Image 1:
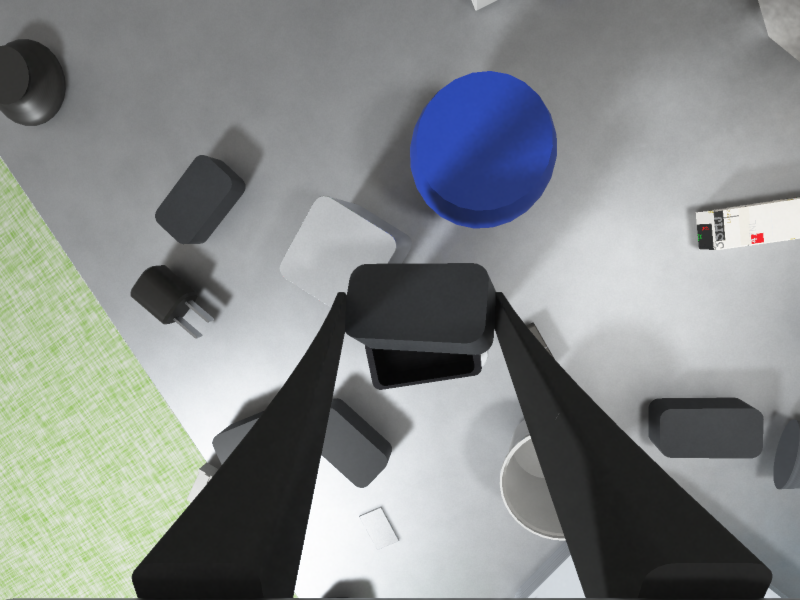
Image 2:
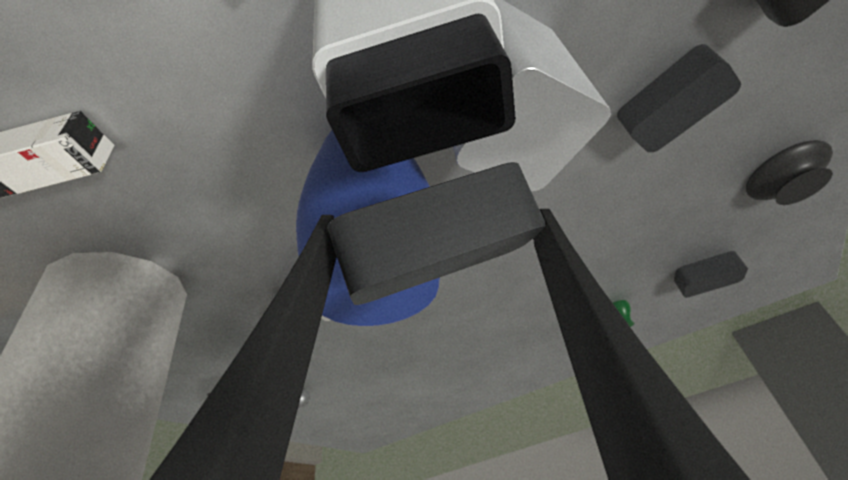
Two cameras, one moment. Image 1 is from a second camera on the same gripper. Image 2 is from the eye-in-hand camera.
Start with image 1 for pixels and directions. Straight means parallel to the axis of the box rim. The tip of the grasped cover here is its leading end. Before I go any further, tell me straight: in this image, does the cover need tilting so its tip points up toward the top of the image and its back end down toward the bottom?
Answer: Yes
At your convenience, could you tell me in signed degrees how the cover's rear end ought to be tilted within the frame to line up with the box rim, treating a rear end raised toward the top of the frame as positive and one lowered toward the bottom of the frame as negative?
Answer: -25°
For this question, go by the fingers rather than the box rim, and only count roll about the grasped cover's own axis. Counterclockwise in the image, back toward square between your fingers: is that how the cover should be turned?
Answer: Yes
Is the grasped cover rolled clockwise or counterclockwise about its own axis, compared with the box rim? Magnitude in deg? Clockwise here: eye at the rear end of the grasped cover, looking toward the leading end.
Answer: clockwise, 13°
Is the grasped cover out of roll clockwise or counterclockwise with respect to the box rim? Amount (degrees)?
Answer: clockwise, 13°
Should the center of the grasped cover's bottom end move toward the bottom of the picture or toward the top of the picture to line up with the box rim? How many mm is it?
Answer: down, 18 mm
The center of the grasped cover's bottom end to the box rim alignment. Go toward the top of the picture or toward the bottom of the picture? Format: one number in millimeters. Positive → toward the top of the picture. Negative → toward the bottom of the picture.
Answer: -18
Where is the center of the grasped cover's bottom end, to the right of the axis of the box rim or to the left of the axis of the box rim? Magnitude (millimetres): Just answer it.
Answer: right, 3 mm
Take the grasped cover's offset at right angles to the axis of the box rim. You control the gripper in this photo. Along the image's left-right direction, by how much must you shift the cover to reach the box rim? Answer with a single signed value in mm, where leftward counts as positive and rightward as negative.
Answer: +3 mm
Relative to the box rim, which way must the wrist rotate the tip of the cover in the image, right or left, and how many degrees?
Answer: Left, 12 degrees
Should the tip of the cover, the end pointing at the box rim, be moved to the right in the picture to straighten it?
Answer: No
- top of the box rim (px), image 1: (422, 356)
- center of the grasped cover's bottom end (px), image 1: (427, 315)
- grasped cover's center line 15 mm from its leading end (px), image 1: (414, 302)
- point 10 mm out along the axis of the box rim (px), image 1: (419, 363)
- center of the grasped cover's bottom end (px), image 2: (423, 206)
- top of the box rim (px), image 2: (424, 119)
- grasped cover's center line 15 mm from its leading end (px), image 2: (444, 260)
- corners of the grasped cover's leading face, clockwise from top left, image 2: (323, 219), (525, 156), (496, 196), (336, 248)
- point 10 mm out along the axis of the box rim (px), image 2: (431, 145)
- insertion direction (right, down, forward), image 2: [-0.15, -0.76, 0.63]
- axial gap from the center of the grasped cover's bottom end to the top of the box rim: 11 mm
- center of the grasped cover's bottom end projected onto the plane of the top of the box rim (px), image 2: (417, 176)
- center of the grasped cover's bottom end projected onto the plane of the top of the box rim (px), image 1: (429, 310)
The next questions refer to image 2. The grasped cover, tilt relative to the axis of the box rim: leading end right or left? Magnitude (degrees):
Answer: left, 8°
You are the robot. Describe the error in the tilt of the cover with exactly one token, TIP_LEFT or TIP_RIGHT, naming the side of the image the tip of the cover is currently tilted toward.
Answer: TIP_LEFT
